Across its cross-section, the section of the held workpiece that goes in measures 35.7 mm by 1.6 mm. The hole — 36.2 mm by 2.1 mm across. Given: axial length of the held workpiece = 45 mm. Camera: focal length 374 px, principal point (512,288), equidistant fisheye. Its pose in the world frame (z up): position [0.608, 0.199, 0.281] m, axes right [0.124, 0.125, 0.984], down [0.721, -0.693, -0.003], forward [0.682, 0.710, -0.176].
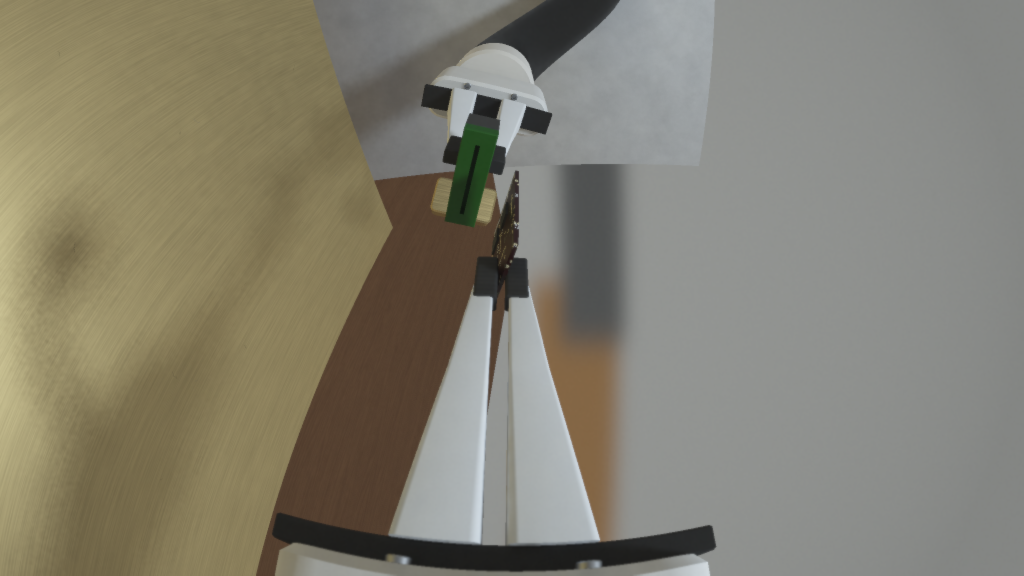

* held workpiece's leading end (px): (505,204)
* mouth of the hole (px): (469,181)
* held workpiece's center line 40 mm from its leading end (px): (502,271)
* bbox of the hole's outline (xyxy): [459, 144, 480, 214]
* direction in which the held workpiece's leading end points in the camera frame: [0.02, -0.75, 0.66]
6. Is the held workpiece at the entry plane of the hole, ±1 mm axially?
no
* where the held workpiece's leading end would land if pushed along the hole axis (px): (506,192)
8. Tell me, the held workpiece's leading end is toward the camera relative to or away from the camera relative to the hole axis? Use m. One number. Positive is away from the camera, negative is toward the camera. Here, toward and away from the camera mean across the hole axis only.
0.0032
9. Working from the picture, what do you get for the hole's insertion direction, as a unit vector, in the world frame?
[0.00, 0.99, -0.12]
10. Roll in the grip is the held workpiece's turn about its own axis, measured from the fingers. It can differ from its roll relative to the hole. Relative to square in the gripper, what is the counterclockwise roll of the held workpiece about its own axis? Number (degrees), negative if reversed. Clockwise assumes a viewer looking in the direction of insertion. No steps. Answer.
-13
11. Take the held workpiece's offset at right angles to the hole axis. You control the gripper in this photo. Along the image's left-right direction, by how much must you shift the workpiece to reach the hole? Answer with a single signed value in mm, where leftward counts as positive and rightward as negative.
+17.2 mm
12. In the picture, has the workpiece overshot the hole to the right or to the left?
It has overshot to the right.
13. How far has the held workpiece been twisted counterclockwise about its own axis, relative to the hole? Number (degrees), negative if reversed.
-1
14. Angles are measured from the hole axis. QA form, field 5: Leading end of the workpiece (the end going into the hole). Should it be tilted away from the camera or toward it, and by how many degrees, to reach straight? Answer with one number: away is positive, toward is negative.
5°
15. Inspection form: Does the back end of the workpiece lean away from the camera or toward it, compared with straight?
The back end leans 5° away from the camera.
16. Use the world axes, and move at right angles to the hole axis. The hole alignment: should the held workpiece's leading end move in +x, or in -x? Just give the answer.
-x
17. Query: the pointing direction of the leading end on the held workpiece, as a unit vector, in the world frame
[-0.09, 0.99, -0.10]
